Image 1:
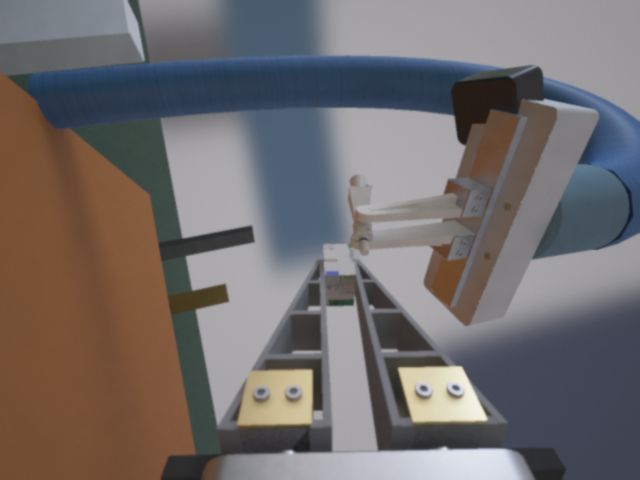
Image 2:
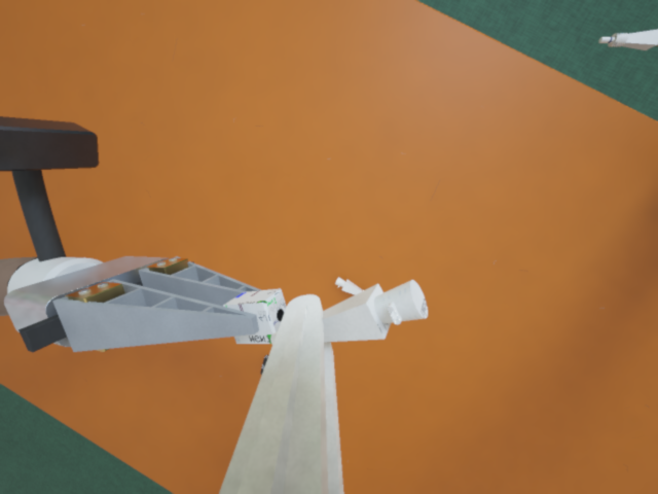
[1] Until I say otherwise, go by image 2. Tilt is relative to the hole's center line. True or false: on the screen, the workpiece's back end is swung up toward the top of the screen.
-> True

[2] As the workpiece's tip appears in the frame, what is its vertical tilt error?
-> Tip tilted down

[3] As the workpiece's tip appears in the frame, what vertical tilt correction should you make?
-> Tip tilted up

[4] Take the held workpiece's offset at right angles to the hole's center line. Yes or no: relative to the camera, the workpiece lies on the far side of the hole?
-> No

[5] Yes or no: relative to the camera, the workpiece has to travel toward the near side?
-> No

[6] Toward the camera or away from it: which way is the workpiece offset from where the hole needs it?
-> Toward

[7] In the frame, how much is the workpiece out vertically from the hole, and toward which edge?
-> 9.6 mm, toward the bottom edge

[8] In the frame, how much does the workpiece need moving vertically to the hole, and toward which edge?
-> 9.6 mm, toward the top edge

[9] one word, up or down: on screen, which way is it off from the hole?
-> down

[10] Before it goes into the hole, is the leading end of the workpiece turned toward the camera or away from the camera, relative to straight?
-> away

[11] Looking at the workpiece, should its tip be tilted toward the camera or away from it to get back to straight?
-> toward
